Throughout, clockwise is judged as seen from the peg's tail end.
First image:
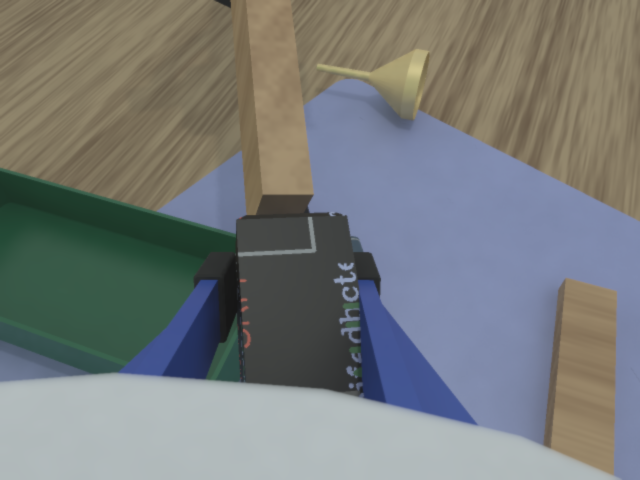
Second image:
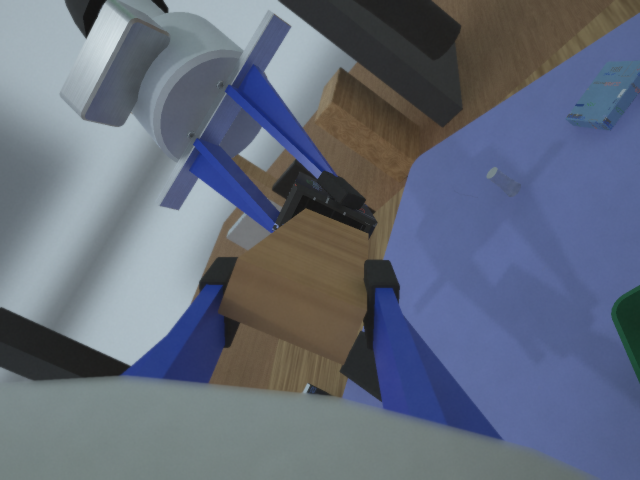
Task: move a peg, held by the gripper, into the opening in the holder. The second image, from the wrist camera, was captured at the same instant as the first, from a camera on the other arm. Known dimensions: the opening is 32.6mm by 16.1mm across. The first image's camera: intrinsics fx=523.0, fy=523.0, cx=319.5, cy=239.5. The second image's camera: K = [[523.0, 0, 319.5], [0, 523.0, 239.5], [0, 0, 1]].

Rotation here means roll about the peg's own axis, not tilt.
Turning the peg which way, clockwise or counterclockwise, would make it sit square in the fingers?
counterclockwise

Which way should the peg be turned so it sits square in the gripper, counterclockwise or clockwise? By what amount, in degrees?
20.7° counterclockwise
